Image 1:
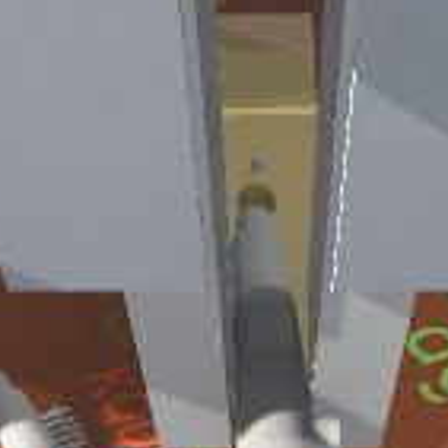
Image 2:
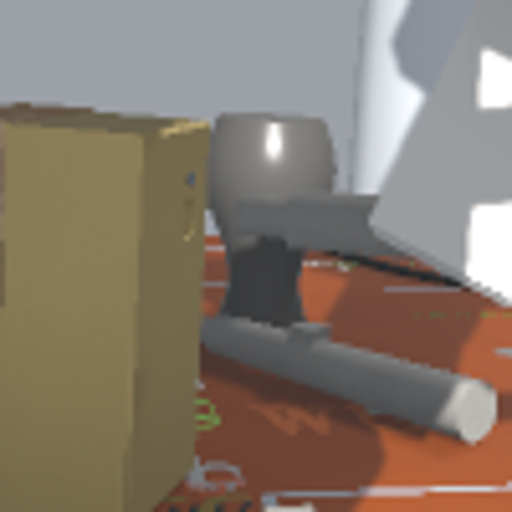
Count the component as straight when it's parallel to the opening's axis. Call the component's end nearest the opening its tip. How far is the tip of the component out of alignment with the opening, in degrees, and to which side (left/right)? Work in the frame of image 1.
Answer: 2 degrees, left

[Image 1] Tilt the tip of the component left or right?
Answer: Right

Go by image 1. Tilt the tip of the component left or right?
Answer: Right

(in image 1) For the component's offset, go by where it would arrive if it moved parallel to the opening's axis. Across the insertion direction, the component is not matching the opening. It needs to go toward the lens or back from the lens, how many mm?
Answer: Back from the lens, 1.3 mm.

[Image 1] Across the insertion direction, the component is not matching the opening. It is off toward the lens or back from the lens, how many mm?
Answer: Toward the lens, 1.3 mm.

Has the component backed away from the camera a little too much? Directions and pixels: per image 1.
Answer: No
